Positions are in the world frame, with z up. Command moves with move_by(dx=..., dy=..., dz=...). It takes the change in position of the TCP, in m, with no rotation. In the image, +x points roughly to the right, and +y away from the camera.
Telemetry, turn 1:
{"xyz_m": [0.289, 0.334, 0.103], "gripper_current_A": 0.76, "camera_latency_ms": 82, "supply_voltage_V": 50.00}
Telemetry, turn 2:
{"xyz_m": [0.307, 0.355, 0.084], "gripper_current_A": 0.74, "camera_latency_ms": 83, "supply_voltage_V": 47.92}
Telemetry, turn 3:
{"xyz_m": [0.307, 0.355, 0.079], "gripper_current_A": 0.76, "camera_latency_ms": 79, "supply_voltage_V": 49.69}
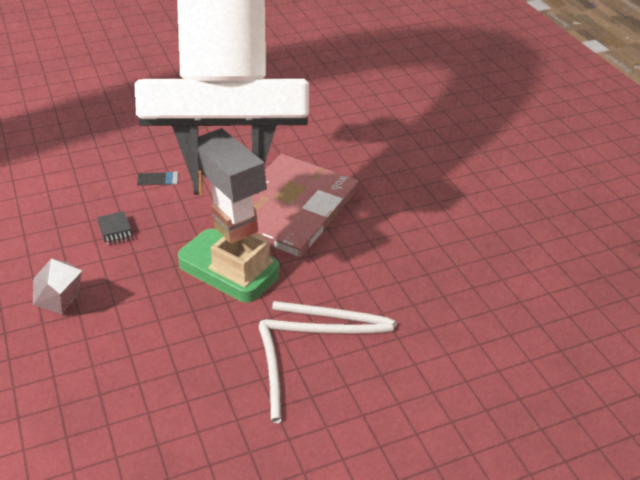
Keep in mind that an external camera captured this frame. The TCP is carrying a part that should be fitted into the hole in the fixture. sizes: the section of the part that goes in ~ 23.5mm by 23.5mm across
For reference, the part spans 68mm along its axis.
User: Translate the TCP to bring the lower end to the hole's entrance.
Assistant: move_by(dx=0.002, dy=-0.002, dz=-0.011)

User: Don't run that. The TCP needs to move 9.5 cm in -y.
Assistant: move_by(dx=0.000, dy=-0.095, dz=0.000)

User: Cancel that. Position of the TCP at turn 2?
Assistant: [0.307, 0.355, 0.084]
